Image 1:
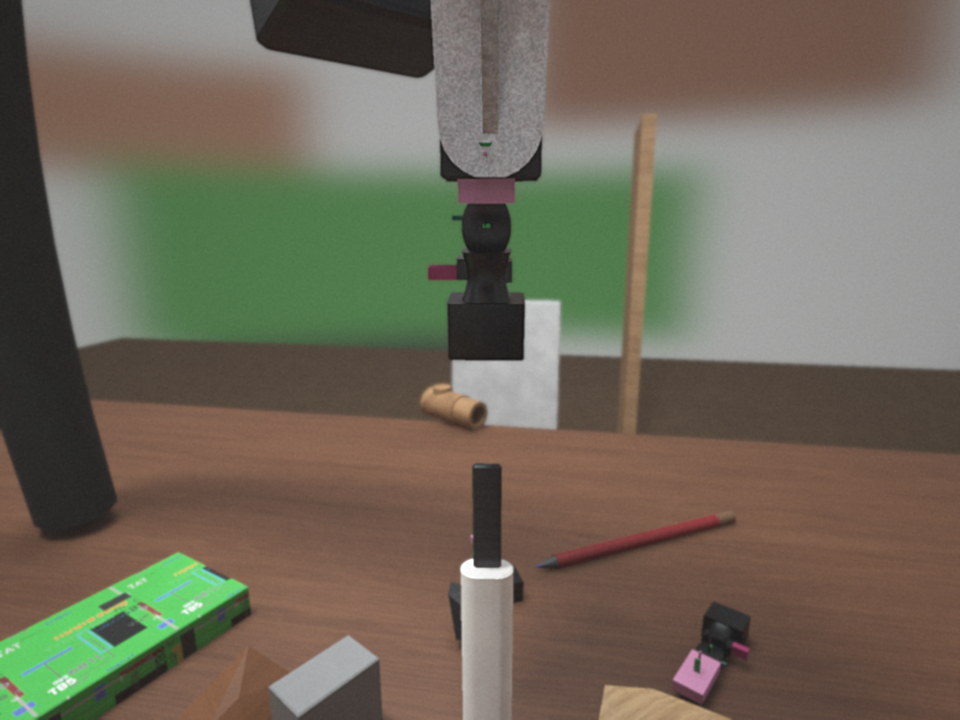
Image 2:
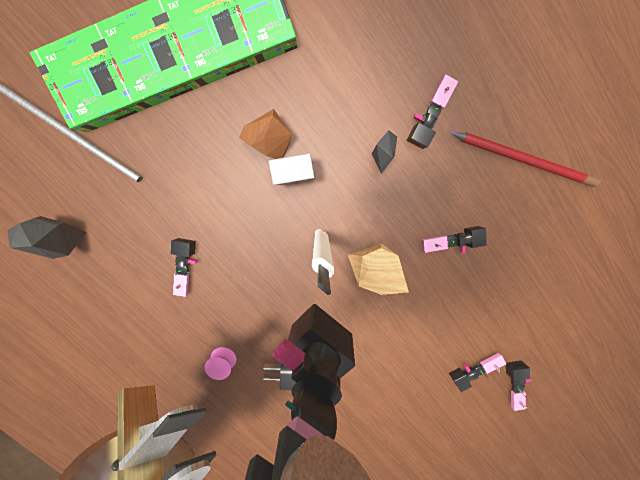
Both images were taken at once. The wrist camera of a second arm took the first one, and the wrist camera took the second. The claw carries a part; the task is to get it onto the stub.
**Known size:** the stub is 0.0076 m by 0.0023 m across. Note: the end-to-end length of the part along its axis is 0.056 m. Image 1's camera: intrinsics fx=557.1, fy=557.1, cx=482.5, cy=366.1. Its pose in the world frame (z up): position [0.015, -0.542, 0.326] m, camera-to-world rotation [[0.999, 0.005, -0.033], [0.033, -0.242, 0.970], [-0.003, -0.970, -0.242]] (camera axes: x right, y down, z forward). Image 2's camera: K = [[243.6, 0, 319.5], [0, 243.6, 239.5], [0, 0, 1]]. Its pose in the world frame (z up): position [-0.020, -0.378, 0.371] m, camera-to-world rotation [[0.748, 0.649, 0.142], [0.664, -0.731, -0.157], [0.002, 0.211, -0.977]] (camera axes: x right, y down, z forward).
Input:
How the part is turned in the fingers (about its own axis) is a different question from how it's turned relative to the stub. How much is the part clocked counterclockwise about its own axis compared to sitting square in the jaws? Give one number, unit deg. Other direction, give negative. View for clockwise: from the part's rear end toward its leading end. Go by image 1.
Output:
0
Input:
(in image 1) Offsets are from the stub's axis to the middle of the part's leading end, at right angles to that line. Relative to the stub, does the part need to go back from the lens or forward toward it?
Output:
Back from the lens, 1.9 mm.
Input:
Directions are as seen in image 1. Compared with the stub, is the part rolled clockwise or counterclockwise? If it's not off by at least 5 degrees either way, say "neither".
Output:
neither
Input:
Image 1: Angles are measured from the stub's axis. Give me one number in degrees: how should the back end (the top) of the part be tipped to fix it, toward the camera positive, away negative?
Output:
-6°
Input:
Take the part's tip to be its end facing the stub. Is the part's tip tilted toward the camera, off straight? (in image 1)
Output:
No.
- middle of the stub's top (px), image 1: (486, 464)
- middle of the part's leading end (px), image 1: (486, 352)
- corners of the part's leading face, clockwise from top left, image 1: (452, 344), (522, 345), (524, 361), (447, 361)
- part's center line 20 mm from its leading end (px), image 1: (486, 269)
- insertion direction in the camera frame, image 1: [0.00, 0.97, 0.24]
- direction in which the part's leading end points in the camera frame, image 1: [0.00, 0.94, 0.34]
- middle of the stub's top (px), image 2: (324, 289)
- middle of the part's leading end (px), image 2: (322, 329)
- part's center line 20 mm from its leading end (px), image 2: (317, 379)
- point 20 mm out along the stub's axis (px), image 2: (325, 311)
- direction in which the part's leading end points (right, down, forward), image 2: [0.06, -0.29, 0.96]
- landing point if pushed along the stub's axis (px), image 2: (321, 292)
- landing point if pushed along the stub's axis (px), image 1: (486, 467)
